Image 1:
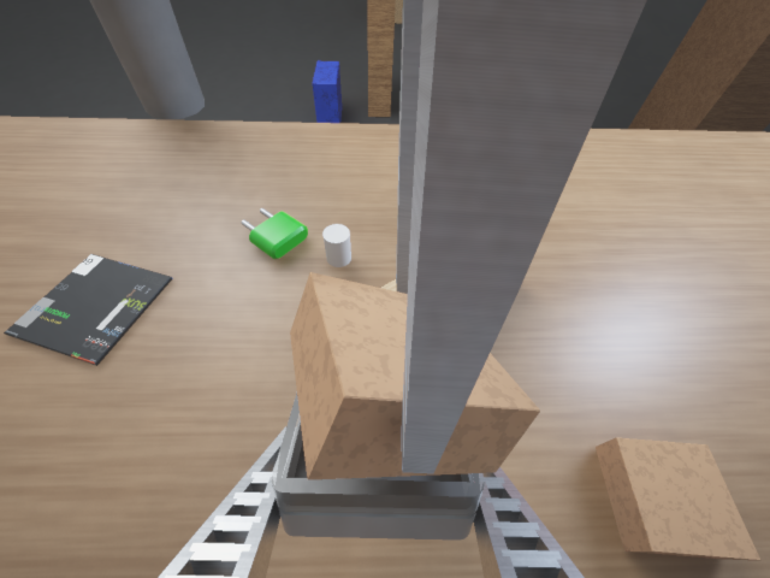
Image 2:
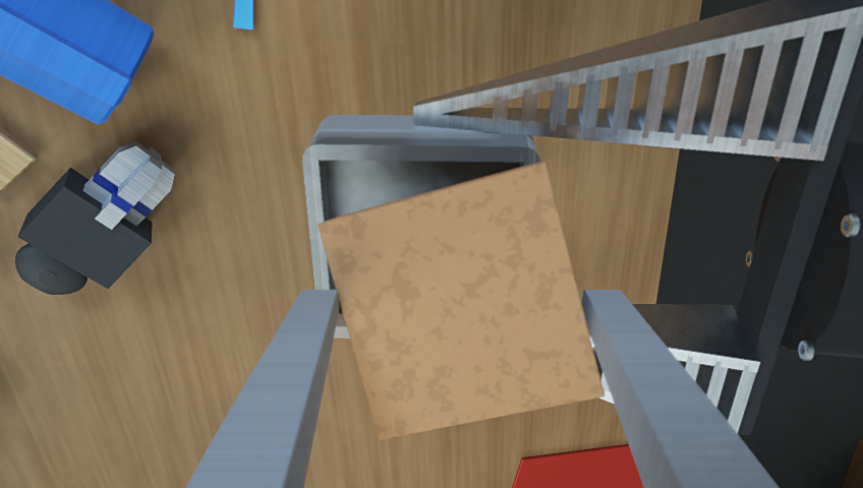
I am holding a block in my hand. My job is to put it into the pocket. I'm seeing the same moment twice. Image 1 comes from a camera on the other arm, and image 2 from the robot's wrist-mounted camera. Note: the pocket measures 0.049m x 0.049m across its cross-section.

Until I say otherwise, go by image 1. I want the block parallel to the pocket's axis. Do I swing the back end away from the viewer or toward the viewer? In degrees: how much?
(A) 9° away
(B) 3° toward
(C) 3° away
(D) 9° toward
D

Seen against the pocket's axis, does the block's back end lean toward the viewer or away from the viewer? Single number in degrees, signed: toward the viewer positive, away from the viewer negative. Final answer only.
-9

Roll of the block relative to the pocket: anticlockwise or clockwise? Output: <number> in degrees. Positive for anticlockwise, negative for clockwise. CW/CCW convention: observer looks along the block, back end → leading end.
17

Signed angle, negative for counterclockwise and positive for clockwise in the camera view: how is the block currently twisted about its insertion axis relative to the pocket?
-17°

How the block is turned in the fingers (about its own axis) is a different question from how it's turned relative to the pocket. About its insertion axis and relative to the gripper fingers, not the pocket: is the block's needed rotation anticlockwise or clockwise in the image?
clockwise

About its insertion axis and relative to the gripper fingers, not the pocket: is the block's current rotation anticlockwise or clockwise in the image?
anticlockwise

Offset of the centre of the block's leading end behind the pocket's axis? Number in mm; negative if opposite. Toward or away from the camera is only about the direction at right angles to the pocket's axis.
-11.7

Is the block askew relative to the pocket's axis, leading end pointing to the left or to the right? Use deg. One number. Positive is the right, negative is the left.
-20

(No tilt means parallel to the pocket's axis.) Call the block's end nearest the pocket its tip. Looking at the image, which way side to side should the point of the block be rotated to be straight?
Right
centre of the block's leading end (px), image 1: (382, 396)
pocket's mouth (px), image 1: (380, 405)
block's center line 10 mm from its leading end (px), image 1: (396, 367)
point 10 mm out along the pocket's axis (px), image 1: (380, 383)
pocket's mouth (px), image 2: (421, 250)
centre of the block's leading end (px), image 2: (468, 286)
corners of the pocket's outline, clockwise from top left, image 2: (318, 159), (524, 162), (511, 330), (332, 326)
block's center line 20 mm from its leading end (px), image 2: (458, 307)
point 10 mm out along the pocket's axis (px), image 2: (419, 270)
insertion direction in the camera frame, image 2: [0.03, -0.48, 0.88]
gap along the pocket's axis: 17.7 mm
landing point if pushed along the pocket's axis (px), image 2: (467, 249)
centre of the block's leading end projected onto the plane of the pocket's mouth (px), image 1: (381, 437)
